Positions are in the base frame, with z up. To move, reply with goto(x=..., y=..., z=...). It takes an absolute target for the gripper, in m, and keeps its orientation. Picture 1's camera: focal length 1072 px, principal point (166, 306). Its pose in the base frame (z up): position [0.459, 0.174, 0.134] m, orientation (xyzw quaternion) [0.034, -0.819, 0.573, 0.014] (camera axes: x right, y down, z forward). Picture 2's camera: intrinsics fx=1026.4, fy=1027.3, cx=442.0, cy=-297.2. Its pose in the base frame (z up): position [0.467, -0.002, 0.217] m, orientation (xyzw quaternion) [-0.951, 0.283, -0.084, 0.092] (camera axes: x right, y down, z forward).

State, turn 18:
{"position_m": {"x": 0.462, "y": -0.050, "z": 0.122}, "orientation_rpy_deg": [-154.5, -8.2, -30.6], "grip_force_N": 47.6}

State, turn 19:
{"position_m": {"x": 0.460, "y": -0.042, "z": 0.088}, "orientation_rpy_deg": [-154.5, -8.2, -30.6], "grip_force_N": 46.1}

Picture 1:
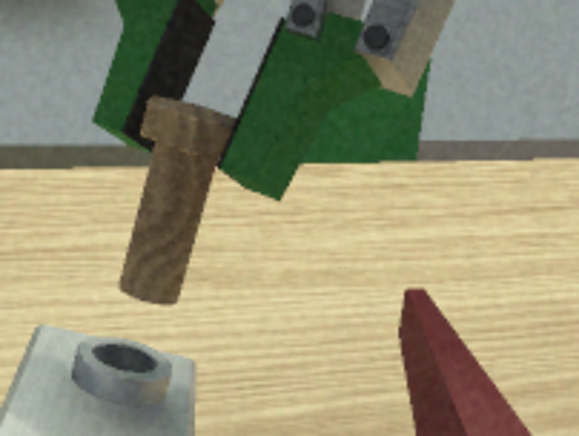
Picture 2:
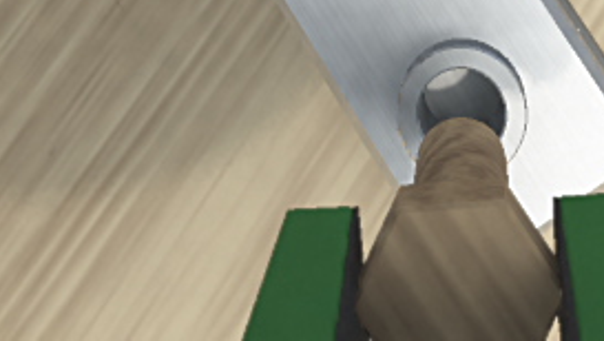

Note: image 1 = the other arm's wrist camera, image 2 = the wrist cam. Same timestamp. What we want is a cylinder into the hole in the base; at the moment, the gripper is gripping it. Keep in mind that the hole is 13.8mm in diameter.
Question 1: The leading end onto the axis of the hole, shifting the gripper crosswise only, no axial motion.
goto(x=0.462, y=-0.039, z=0.088)

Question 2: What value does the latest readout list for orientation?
[-154.5, -8.2, -30.6]

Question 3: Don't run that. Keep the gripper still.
goto(x=0.460, y=-0.042, z=0.088)
